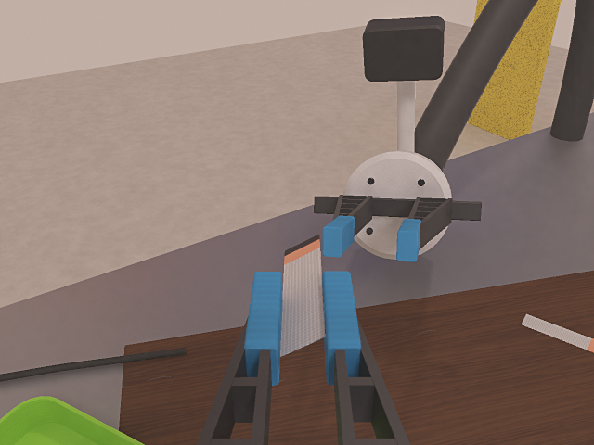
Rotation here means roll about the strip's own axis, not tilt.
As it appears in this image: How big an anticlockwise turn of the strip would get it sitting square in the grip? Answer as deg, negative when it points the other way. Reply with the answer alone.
-29.6
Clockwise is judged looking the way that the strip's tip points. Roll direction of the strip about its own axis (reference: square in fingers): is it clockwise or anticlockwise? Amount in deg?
29.6° anticlockwise
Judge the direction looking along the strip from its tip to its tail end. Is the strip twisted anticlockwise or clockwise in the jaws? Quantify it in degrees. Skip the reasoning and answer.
29.6° clockwise
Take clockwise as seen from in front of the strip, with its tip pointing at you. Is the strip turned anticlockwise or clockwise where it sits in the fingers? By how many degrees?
29.6° clockwise
